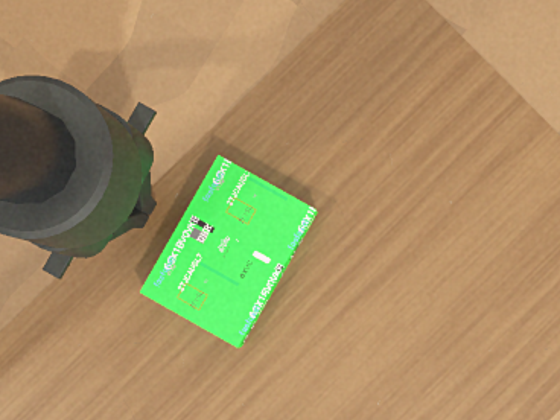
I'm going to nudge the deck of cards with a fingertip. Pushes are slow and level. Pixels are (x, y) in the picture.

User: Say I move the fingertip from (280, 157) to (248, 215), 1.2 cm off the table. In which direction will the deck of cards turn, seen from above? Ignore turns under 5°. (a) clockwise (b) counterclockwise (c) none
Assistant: c
